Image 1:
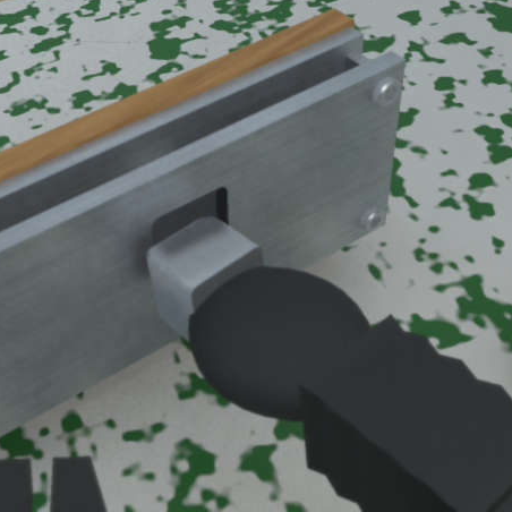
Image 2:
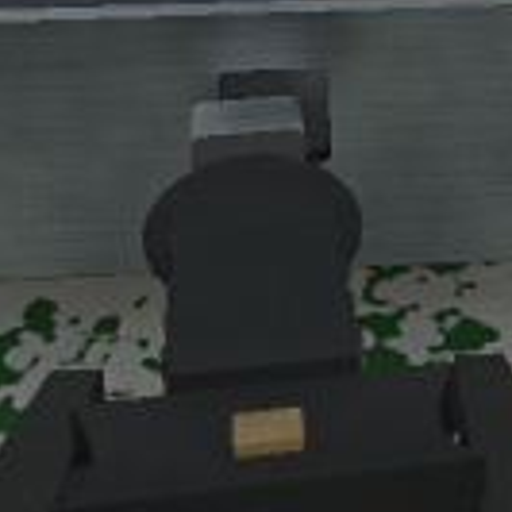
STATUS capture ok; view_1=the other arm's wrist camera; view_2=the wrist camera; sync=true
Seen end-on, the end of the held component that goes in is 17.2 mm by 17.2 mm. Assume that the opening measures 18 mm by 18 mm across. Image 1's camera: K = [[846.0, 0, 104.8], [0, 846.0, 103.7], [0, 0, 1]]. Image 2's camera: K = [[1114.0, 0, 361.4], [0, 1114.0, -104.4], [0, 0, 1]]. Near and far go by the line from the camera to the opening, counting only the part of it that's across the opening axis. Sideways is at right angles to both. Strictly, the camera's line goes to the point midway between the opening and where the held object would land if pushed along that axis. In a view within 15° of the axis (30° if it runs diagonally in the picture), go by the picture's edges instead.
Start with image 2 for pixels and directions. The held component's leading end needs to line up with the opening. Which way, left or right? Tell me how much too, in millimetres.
right, 4.1 mm
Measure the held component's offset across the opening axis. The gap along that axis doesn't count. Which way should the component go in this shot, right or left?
It should go right.
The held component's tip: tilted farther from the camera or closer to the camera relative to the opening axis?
farther
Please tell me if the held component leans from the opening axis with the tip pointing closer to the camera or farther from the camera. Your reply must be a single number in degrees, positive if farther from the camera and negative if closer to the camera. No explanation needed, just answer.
8
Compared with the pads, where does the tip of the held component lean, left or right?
left
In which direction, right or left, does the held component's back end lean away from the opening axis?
right
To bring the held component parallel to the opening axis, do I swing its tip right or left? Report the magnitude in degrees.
right, 5°
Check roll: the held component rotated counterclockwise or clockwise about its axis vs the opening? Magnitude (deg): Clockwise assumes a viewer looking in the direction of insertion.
0°
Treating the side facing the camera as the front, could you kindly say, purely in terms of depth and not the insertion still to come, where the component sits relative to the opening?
Behind it
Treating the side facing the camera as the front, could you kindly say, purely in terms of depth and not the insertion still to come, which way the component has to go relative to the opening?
Toward the front
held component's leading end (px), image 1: [179, 261]
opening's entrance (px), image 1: [191, 234]
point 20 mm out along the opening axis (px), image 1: [252, 298]
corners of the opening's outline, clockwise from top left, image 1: [150, 221], [227, 183], [229, 245], [157, 283]
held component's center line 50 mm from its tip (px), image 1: [379, 414]
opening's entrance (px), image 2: [275, 118]
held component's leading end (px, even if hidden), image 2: [247, 142]
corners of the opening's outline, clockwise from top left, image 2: [217, 71], [328, 67], [331, 163], [224, 166]
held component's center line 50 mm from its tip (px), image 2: [259, 316]
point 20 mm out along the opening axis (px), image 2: [269, 188]
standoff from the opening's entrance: 2.3 mm
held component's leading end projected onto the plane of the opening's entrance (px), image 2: [248, 134]
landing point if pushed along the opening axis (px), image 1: [173, 254]
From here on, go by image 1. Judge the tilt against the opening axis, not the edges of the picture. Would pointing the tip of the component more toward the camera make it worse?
No
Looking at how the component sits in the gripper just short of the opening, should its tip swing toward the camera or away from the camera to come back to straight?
Its tip should swing 4° toward the camera.
